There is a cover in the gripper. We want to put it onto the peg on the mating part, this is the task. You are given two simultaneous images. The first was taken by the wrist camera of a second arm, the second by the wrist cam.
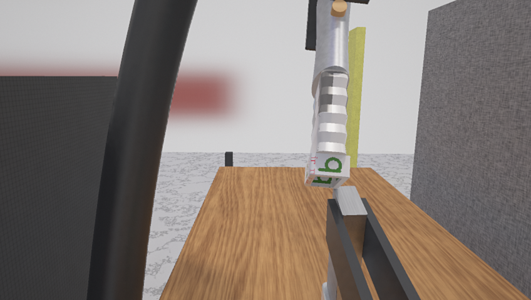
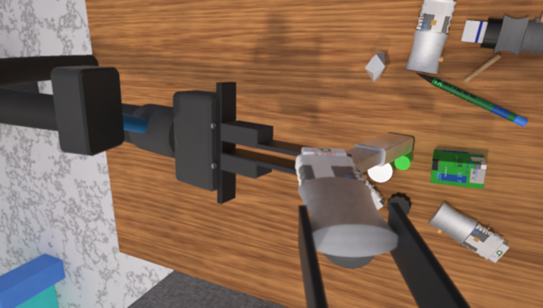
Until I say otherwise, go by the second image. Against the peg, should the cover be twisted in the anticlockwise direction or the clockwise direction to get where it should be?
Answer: anticlockwise
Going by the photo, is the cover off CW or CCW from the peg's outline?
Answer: It's off 3.3° CW.
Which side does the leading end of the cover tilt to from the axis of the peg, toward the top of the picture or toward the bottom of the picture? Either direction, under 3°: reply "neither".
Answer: Up
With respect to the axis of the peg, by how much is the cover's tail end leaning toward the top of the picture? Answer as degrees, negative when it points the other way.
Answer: -25.5
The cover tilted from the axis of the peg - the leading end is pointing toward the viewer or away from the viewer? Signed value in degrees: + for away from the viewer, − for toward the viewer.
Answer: 33.9
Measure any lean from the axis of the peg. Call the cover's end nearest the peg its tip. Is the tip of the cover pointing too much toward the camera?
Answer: No
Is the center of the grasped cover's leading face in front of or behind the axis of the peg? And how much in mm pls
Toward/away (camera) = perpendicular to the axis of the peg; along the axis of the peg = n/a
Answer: 4.9 mm in front
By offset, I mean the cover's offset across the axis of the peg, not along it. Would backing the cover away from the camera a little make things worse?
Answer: No
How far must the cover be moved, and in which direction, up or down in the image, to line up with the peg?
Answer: 9.7 mm down
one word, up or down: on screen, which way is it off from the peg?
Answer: up
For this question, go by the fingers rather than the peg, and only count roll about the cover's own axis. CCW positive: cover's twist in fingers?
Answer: -3.7°
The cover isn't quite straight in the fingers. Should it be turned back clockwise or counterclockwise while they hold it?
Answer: It should be turned back counterclockwise, 3.7 degrees.
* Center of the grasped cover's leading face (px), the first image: [324, 182]
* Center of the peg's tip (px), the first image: [349, 199]
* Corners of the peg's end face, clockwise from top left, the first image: [332, 186], [354, 185], [367, 214], [342, 215]
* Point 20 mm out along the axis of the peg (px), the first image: [352, 157]
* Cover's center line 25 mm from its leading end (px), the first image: [327, 125]
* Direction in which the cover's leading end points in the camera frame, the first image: [-0.09, 0.96, -0.28]
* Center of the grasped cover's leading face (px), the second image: [321, 158]
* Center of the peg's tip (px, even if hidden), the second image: [329, 172]
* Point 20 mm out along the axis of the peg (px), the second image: [312, 179]
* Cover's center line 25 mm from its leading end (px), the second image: [328, 175]
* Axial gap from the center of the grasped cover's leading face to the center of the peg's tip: 9.2 mm
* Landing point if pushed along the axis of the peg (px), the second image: [329, 156]
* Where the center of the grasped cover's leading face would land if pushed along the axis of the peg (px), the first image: [323, 201]
